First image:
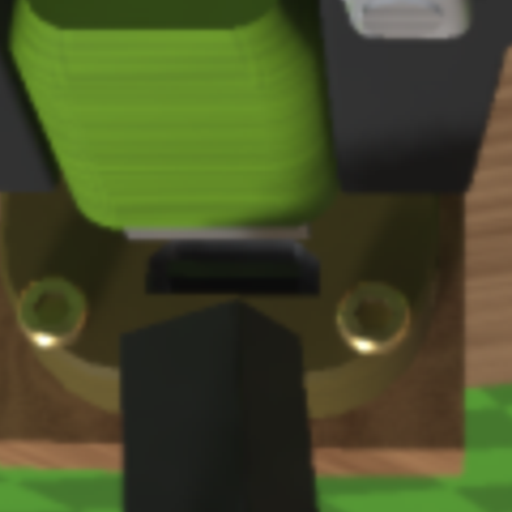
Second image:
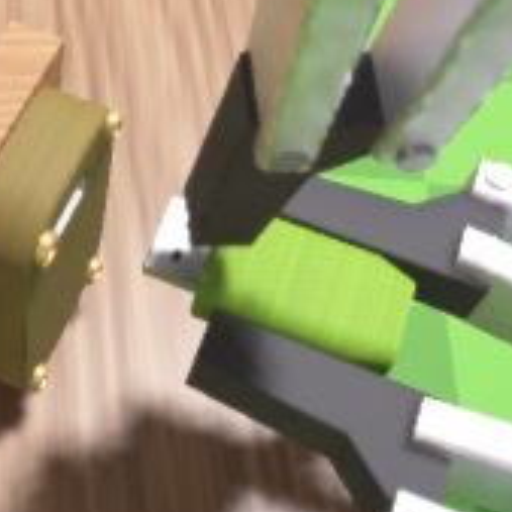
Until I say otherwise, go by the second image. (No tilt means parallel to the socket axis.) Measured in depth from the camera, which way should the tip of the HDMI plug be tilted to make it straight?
Away from the camera
